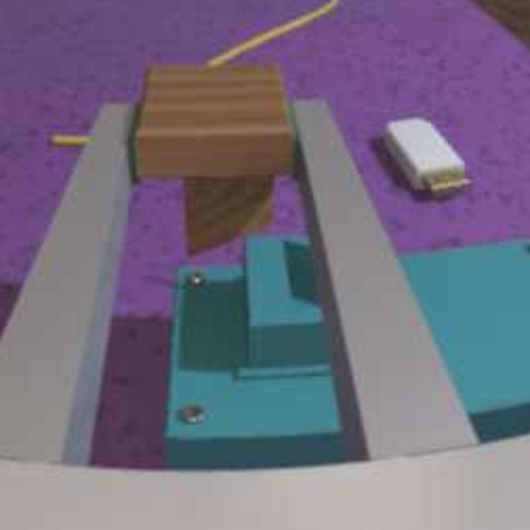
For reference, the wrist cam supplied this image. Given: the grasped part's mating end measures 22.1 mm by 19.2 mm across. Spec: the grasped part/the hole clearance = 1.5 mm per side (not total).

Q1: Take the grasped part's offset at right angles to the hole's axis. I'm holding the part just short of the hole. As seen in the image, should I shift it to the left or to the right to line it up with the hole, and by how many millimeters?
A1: To the right, 24.1 mm
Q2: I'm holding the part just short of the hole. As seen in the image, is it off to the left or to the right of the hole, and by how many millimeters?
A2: To the left, 24.1 mm
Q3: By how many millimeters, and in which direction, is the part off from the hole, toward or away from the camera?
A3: 10.0 mm away from the camera
